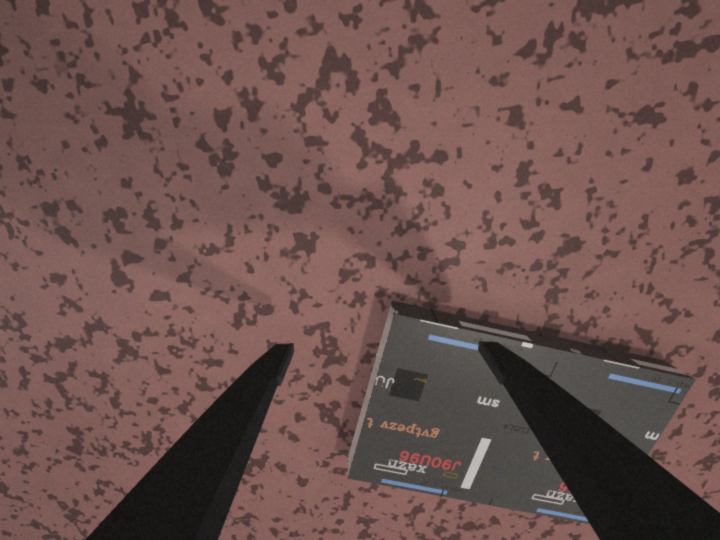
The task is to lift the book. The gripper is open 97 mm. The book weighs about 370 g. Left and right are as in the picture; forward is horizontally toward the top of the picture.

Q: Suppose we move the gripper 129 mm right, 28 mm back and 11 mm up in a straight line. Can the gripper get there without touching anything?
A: Yes.
